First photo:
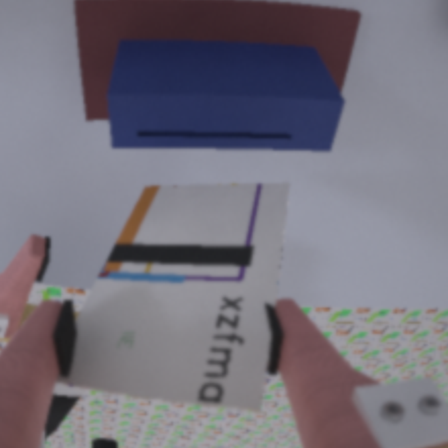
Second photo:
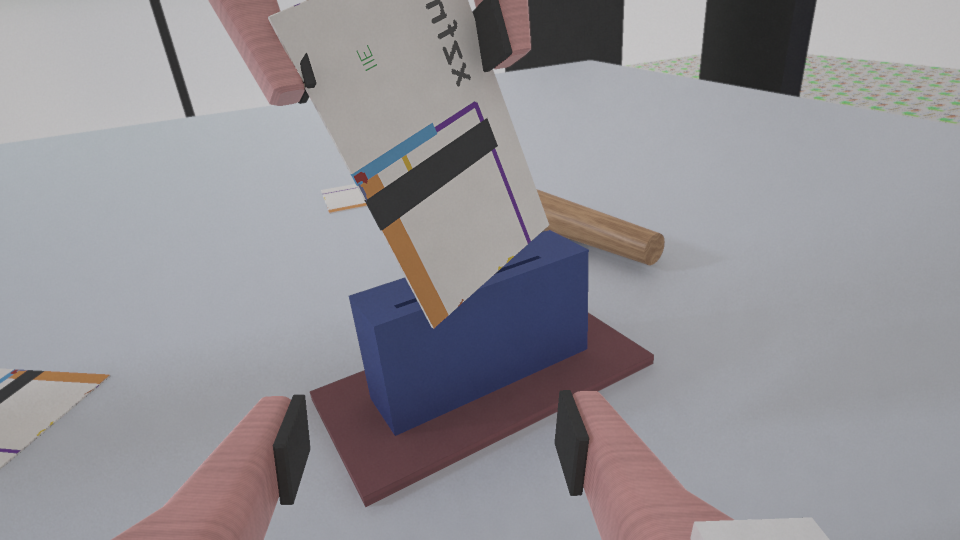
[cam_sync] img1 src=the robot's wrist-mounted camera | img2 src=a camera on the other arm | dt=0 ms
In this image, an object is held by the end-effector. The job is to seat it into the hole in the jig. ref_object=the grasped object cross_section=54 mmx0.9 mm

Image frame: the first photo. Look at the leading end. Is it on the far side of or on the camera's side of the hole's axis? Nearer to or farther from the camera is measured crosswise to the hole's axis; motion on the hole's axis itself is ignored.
far side

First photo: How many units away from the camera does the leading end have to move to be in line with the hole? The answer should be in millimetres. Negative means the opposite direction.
-15.5

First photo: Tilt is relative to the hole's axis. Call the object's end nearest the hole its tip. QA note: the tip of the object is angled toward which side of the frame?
Right

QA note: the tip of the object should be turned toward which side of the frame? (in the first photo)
Left

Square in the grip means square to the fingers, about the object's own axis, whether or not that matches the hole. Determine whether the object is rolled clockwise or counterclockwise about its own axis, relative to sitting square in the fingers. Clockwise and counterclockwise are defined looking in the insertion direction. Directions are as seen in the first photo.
counterclockwise

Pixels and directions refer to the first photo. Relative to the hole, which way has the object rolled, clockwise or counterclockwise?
counterclockwise

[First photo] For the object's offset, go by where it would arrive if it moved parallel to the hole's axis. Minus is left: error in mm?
-2.5 mm

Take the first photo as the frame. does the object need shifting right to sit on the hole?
yes

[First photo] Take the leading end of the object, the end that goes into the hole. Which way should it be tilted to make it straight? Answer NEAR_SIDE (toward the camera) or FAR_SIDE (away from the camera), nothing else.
NEAR_SIDE
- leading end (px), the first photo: (214, 184)
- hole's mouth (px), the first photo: (216, 134)
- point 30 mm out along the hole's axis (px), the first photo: (223, 193)
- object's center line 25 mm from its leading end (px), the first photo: (200, 229)
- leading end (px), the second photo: (495, 272)
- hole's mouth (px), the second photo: (471, 280)
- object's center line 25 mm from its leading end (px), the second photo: (464, 201)
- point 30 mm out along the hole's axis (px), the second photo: (463, 195)
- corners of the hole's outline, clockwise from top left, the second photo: (394, 305), (537, 255), (541, 257), (397, 308)
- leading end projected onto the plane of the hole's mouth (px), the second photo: (497, 299)
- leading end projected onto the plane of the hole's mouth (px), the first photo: (213, 168)
